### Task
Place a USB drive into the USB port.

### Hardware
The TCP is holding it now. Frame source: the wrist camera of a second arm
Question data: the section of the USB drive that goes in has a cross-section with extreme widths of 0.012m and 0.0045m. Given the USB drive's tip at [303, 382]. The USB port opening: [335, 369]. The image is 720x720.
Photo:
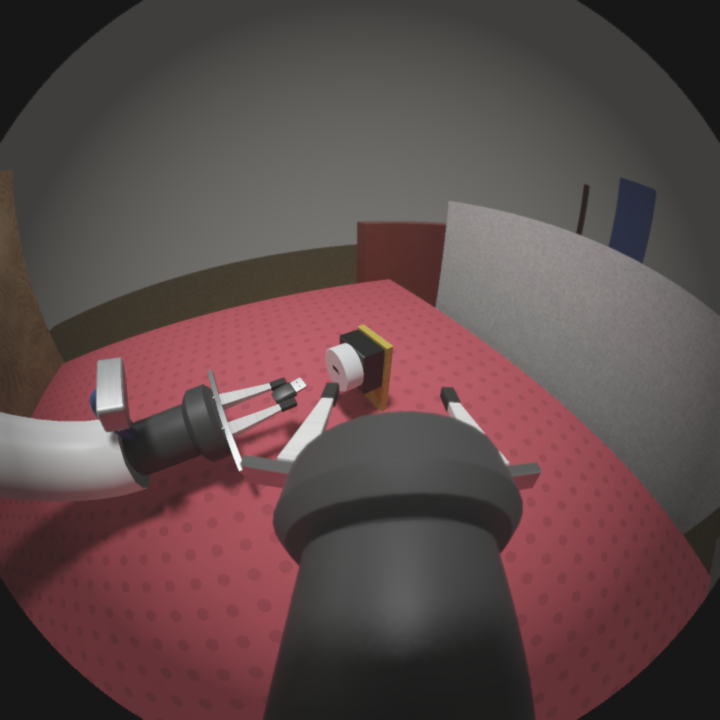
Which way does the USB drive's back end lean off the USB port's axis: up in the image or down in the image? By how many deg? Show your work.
Leading end at [303, 382]
30 mm back along its center line: [277, 397]
If it were straight, that would be at [275, 393]
The difference has a component of 4.6 px down in the image
At about 1.03 px/mm, that's 4.6 / 1.03 = 4.5 mm
Its back end leans asin(4.5 / 30) = 9° that way, so its leading end points up in the image
=> Down, 9°

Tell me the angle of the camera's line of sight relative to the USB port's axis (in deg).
69°

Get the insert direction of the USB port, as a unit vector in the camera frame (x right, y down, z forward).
[0.84, -0.32, 0.45]

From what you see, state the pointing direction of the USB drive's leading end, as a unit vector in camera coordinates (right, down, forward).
[0.78, -0.46, 0.43]

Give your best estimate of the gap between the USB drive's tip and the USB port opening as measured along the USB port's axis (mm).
37.5 mm

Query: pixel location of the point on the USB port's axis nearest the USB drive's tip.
[303, 381]

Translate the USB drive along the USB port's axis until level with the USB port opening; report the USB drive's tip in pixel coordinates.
[335, 370]
